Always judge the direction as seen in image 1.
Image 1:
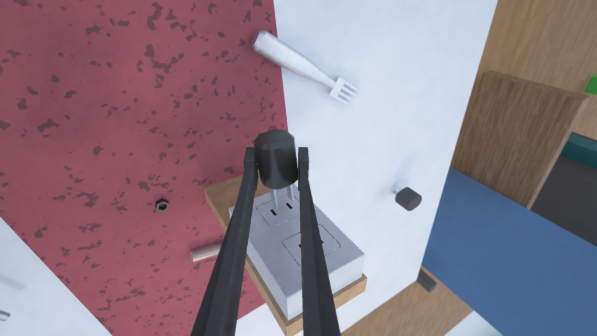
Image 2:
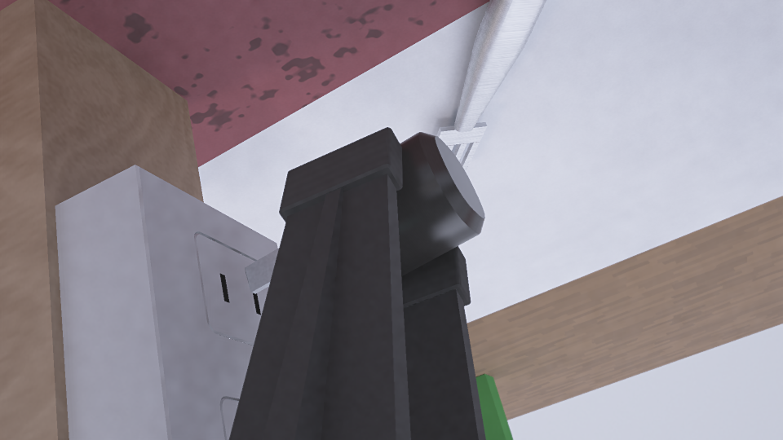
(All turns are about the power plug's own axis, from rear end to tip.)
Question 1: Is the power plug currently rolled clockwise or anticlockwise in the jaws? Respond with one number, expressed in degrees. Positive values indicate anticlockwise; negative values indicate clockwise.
30.8
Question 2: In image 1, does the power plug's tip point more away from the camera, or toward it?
Away
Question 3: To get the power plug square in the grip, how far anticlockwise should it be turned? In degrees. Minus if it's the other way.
-30.8
